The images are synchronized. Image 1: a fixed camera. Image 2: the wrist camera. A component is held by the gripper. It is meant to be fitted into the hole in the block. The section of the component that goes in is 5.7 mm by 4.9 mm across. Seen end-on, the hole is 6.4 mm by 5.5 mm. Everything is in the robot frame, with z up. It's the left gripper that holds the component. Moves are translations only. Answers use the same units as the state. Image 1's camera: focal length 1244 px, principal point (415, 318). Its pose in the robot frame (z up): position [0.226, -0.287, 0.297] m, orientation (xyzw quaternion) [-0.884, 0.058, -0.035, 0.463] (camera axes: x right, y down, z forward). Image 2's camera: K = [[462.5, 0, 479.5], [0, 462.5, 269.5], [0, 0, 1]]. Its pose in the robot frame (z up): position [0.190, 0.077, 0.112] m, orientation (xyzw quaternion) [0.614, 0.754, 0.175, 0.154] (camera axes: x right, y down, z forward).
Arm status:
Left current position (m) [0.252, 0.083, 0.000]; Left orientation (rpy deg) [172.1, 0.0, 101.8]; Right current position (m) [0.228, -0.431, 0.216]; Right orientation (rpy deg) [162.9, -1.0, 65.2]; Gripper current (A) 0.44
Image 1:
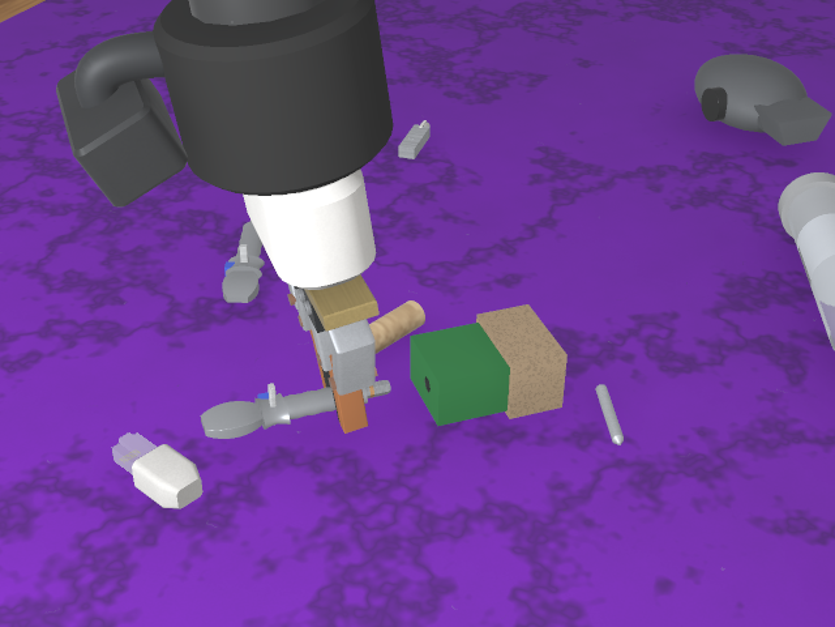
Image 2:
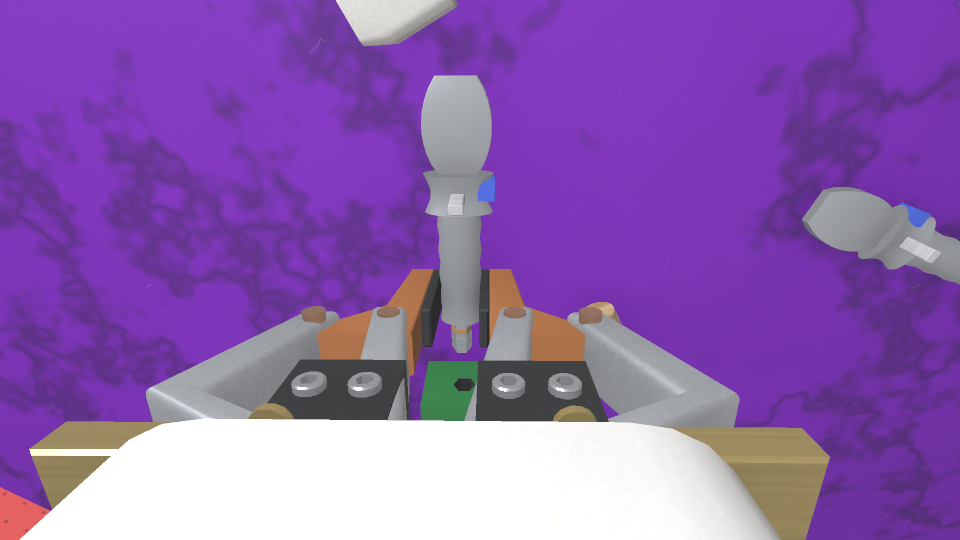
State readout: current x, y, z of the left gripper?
[0.252, 0.083, 0.000]
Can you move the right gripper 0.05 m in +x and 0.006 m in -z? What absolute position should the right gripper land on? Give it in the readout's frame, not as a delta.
[0.278, -0.431, 0.210]
